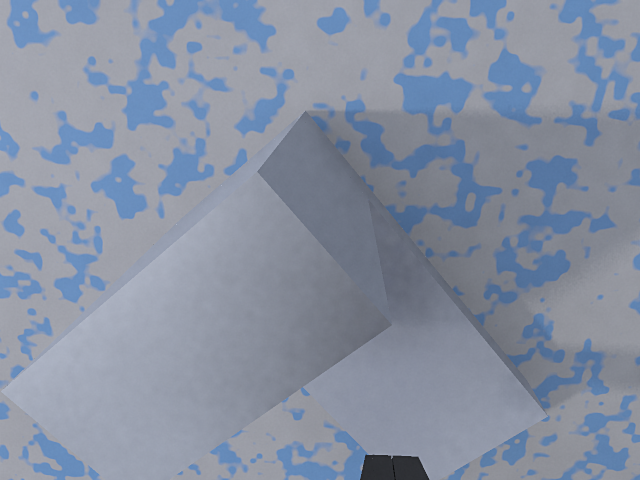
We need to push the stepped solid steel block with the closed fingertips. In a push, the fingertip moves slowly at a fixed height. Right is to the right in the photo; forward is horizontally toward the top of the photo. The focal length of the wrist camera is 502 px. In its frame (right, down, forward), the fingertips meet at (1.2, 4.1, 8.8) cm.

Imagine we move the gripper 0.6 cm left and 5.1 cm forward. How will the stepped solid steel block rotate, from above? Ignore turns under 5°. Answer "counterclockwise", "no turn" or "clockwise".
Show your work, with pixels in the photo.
The push goes from (390, 475) to (364, 188).
In the photo, it goes mostly up.
The center of mass is at (315, 299). Projected to the push's height, it's at (309, 357).
The push's line passes right of the center of mass.
Pushing up, right of the center of mass, turns it counterclockwise.
Answer: counterclockwise
